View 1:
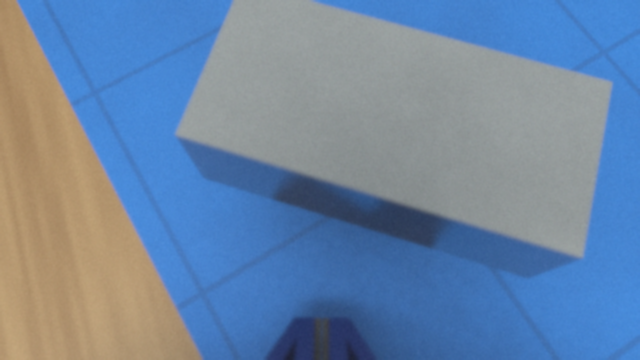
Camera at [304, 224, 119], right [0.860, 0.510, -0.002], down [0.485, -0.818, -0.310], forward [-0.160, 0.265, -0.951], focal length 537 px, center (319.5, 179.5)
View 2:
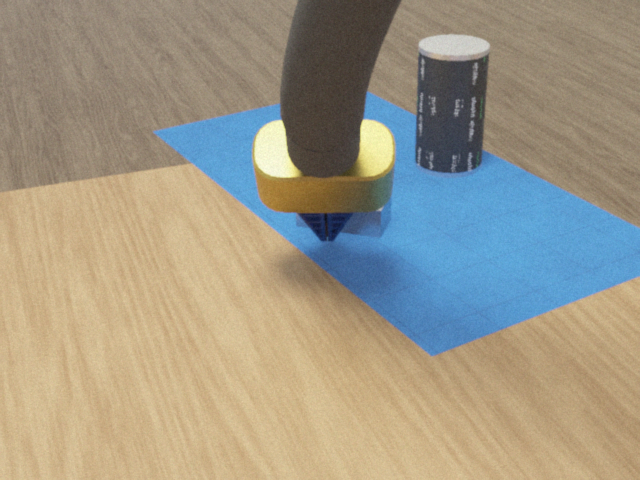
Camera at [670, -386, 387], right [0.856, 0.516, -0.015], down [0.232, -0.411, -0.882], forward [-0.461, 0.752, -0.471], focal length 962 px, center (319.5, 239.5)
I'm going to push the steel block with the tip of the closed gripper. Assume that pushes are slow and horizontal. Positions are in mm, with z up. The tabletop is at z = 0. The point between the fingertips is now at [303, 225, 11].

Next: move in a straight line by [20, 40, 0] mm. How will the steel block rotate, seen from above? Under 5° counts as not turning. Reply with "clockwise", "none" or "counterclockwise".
counterclockwise
